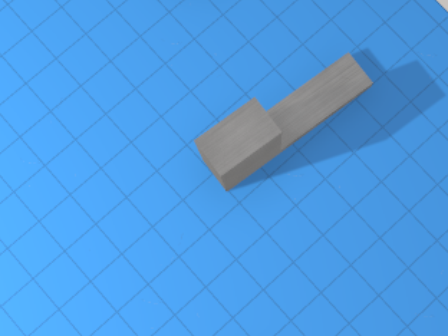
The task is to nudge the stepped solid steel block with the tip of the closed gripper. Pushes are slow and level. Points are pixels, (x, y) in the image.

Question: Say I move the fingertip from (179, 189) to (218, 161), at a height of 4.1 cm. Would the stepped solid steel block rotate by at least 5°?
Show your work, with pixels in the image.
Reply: In the image, it goes mostly right.
The center of mass is at (255, 137).
The push's line passes through the center of mass.
Pushing right, through the center of mass, slides it with almost no turn.
Answer: No.
